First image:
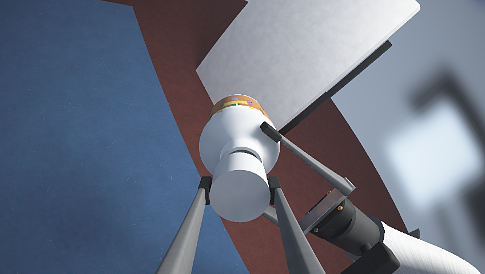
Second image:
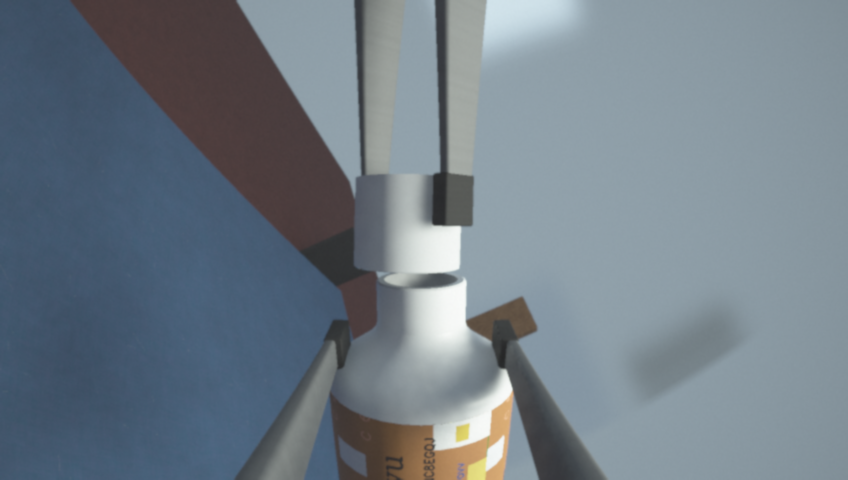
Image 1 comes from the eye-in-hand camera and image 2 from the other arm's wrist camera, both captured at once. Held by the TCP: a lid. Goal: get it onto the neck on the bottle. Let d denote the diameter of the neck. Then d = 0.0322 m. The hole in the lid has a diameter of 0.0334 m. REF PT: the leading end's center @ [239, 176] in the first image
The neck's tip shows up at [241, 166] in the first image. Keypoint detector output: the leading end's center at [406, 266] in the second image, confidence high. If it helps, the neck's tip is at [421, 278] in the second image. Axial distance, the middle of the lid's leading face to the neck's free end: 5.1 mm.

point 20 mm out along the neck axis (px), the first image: [242, 179]
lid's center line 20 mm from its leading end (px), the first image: [239, 189]
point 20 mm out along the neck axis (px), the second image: [421, 223]
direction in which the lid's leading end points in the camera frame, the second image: [-0.02, 1.00, 0.08]
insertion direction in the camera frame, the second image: [0.00, 0.99, 0.15]
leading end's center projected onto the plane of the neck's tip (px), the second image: [406, 280]
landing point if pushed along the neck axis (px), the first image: [239, 173]

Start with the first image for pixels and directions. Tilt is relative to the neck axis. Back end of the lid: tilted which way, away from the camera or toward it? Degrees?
Toward the camera, 3.5°

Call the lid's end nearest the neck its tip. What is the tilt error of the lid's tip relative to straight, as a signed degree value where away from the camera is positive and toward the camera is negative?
+3.5°

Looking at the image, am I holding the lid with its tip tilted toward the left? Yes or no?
No

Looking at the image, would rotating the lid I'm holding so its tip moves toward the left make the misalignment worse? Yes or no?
No

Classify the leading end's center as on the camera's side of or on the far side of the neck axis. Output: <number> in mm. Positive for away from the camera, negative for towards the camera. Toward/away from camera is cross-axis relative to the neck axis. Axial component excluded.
+5.4

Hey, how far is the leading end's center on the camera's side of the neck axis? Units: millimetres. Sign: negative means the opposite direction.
-5.4

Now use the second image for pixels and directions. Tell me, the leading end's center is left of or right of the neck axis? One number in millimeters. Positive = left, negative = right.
+5.2
